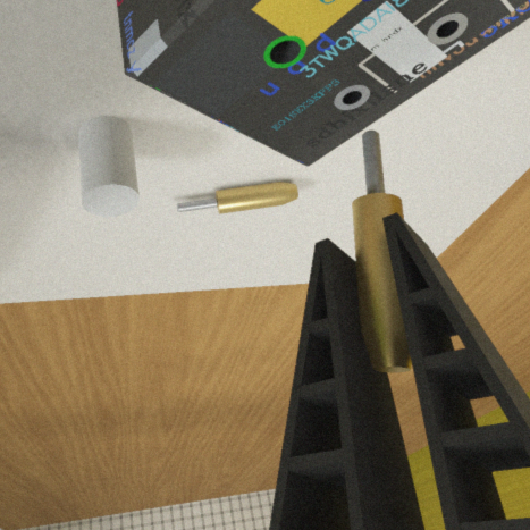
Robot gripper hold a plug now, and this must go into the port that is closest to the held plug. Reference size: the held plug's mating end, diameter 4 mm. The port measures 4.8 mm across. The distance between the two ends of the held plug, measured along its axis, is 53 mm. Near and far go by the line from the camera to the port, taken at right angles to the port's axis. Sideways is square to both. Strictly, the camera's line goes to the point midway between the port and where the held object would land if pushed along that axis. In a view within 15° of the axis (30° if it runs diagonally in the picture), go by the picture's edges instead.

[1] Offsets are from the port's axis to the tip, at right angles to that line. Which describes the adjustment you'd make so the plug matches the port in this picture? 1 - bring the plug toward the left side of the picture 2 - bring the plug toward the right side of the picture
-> 1
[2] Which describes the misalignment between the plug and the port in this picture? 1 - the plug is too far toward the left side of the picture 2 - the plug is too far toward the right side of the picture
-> 2
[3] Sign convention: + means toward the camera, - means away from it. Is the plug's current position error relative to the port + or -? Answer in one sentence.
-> The error is -.
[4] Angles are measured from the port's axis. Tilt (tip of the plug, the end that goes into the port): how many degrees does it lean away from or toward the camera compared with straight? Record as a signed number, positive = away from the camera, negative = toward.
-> -3°
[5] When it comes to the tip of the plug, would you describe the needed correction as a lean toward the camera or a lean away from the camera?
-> Away
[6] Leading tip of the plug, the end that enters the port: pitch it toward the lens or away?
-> Away
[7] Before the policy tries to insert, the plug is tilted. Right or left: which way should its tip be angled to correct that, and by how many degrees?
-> Left, 14 degrees
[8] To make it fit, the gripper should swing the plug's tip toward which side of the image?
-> Left
